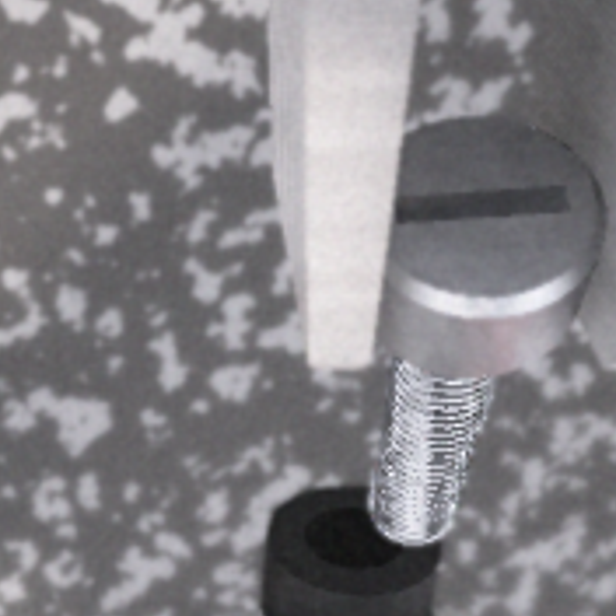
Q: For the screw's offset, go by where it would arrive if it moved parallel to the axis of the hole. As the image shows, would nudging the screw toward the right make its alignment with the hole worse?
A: Yes
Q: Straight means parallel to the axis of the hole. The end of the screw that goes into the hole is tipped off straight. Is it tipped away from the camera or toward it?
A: away
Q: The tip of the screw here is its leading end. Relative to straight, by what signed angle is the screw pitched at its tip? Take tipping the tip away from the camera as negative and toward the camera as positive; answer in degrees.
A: -27°
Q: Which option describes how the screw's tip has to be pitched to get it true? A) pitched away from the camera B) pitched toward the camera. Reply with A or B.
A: B
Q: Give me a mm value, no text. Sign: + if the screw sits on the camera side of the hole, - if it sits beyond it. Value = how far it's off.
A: -0.9
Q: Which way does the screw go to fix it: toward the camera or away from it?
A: Toward the camera, 0.9 mm.
